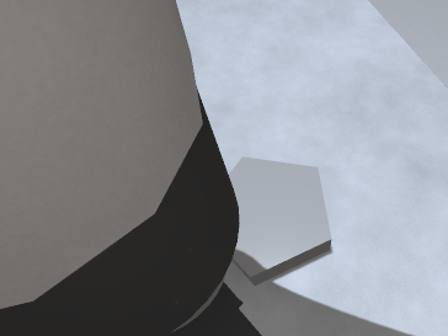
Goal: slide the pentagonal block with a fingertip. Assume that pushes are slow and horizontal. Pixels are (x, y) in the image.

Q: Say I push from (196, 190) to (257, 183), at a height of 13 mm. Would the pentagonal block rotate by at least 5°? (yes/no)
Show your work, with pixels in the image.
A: In the image, it goes mostly right.
The center of mass is at (269, 215).
The push's line passes above the center of mass.
Pushing right, above the center of mass, turns it clockwise.
Answer: yes
